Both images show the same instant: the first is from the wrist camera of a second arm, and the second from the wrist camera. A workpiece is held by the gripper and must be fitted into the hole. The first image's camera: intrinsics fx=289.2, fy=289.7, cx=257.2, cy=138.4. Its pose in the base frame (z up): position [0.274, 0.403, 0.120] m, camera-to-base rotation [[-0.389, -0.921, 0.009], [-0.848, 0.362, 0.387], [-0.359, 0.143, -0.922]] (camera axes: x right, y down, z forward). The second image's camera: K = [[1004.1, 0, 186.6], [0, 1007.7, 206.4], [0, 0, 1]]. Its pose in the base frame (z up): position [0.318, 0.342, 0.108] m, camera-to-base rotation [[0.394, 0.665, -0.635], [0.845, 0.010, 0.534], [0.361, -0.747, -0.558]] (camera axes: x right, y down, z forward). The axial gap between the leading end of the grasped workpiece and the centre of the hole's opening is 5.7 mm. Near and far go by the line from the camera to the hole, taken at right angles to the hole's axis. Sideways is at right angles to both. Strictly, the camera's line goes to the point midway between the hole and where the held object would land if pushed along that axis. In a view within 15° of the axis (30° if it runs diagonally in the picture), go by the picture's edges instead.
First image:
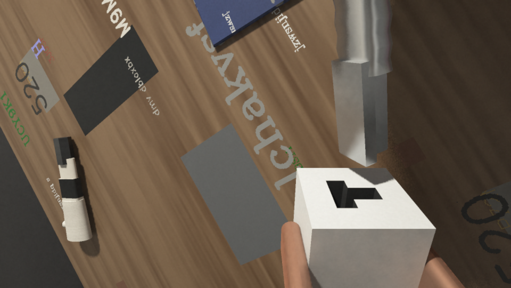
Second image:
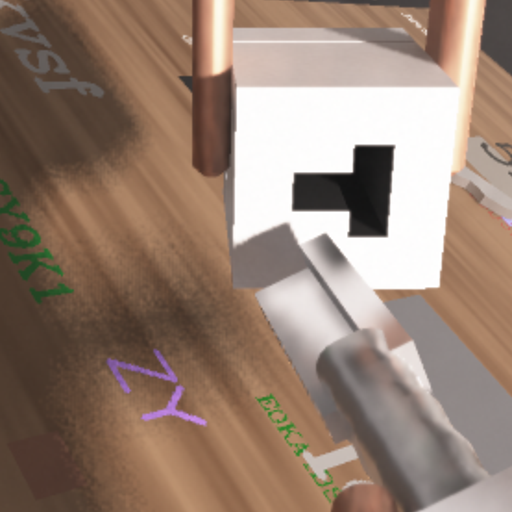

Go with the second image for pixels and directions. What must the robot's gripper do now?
Tilt the workpiece's back end 10° left and 4° towards the camera, pivoting on its tip. Turn it 23° clockwise, as seen from its back end. Shift the workpiece 7.3 mm right and 6.3 mm towards the camera. Then slide it straight in.
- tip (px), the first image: [367, 153]
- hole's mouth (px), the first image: [355, 193]
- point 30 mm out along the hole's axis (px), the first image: [377, 53]
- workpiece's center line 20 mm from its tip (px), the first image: [363, 70]
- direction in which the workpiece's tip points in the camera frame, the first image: [0.19, 0.90, 0.39]
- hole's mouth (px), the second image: [341, 192]
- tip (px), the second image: [299, 285]
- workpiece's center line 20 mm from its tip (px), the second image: [366, 387]
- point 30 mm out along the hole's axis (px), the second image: [397, 329]
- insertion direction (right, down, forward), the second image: [-0.01, -0.38, 0.93]
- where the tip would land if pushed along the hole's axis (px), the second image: [293, 262]
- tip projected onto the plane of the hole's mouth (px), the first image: [364, 174]
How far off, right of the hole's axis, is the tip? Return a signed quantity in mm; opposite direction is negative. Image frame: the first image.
1.3
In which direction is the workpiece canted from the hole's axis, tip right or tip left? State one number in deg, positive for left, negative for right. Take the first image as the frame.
-10
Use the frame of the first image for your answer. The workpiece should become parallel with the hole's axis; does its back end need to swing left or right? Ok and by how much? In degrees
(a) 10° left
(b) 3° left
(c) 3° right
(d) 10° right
d
